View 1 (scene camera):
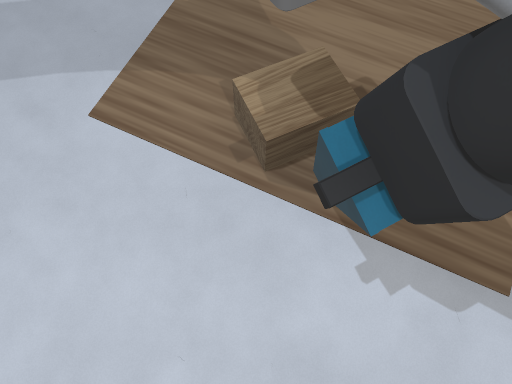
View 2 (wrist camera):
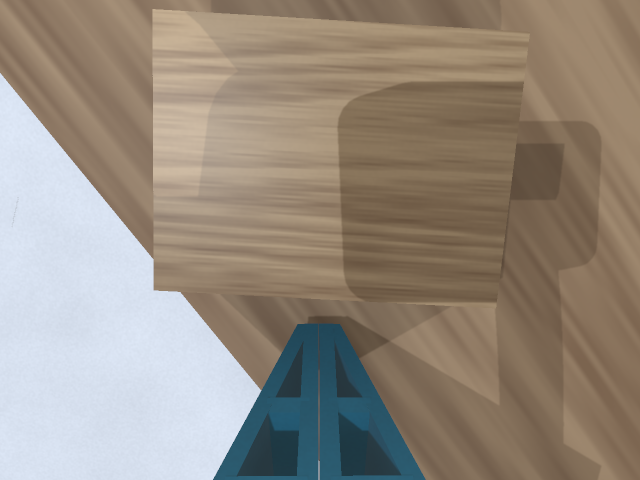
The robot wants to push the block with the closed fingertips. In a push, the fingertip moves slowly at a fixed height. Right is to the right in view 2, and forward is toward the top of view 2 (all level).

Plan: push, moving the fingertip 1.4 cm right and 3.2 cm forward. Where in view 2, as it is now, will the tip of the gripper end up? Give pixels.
(379, 223)

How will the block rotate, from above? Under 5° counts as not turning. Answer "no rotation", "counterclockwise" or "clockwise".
counterclockwise
